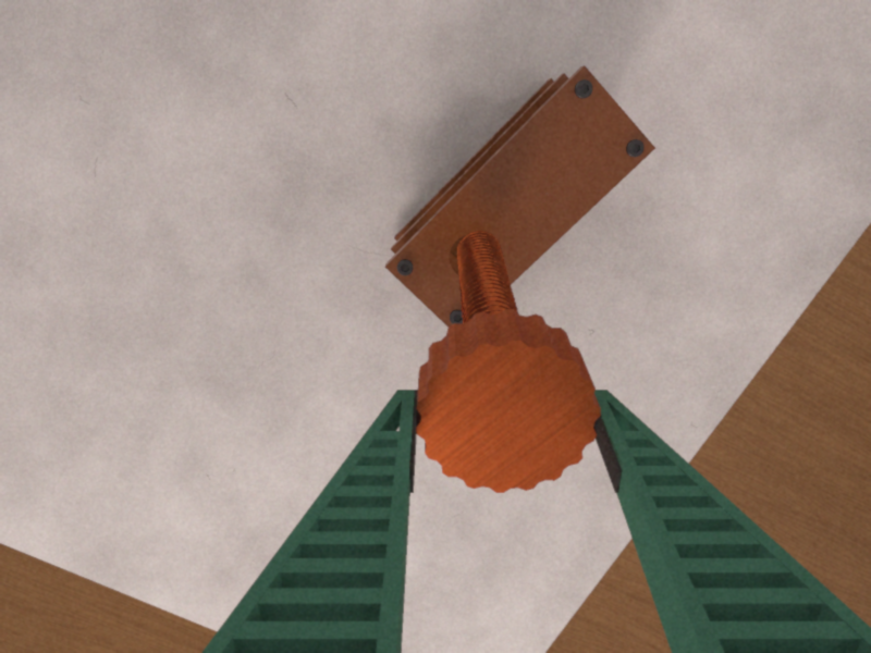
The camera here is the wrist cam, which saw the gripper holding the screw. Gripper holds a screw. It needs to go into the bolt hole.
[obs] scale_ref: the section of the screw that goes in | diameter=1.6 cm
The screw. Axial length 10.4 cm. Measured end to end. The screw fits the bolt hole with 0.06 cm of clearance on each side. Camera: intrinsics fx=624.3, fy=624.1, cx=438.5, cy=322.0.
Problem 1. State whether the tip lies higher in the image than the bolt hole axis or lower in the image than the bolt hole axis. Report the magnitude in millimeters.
Higher, 4.8 mm
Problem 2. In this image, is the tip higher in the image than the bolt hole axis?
Yes
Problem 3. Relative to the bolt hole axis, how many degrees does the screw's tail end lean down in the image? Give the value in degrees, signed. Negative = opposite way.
9
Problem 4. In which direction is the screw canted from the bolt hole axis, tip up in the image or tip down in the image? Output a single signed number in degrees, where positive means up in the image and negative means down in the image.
9
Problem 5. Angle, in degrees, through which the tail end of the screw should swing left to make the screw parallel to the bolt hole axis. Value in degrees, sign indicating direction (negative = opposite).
-1
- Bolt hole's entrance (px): (471, 257)
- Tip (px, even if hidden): (479, 250)
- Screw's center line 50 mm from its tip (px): (489, 311)
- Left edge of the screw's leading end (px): (459, 250)
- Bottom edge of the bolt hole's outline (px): (471, 279)
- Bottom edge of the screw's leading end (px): (478, 269)
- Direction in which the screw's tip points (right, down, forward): [0.00, -0.45, 0.89]
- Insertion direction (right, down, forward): [-0.01, -0.30, 0.95]
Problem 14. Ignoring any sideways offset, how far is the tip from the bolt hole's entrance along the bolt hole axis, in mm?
Unclear when looking along the axis: probably 0 to 23 mm. A look from the side would help.
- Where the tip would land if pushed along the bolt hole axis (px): (476, 244)
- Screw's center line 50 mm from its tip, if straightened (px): (492, 285)
